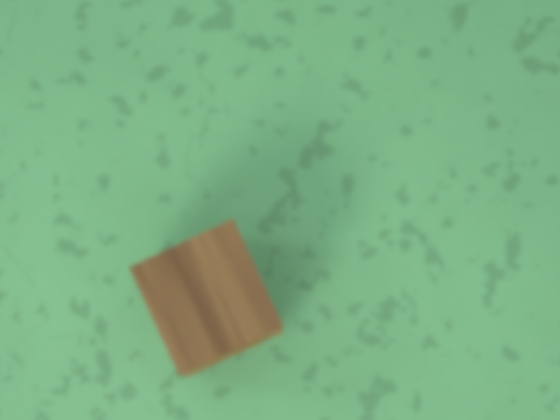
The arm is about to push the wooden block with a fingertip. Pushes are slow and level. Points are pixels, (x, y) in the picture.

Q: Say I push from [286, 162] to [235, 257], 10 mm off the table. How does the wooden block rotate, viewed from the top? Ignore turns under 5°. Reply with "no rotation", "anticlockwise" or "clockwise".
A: anticlockwise
